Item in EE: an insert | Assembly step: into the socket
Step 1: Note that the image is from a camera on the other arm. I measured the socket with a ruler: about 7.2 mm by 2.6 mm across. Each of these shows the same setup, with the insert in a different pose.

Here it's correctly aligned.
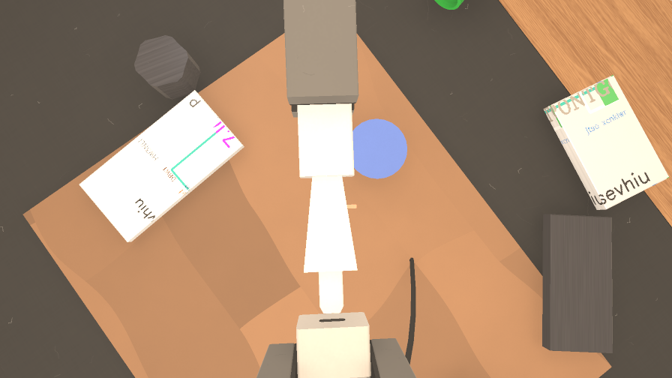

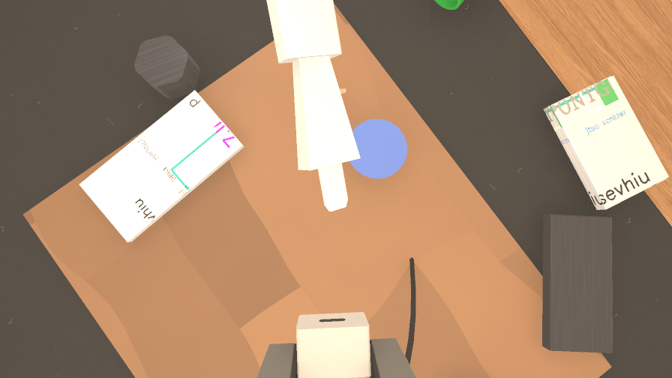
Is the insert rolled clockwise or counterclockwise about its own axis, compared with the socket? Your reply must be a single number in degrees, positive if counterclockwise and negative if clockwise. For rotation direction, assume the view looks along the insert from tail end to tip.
+27
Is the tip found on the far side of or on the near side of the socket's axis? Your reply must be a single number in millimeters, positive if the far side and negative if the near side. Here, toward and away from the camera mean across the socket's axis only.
-8.8
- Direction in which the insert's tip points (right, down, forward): [0.17, 0.97, 0.18]

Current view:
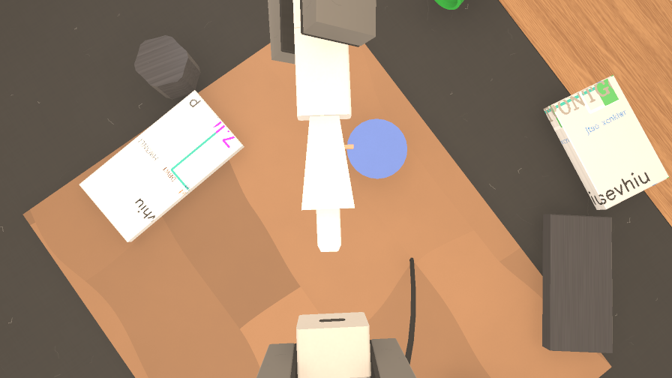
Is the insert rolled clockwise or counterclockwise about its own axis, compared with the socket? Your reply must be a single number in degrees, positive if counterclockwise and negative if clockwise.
0
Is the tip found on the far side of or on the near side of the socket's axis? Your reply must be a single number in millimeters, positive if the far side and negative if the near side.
0.0
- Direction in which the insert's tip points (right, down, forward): [0.04, 1.00, -0.05]

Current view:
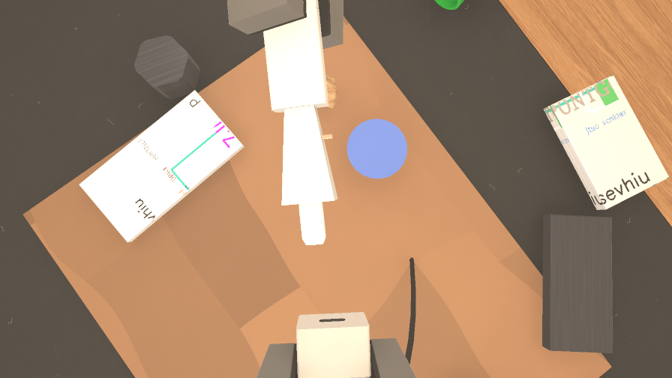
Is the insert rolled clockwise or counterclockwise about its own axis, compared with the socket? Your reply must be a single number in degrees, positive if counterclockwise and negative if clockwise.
-10
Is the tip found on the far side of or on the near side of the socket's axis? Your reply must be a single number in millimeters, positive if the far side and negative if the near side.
-0.4
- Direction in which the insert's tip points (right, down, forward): [0.10, 0.99, 0.04]
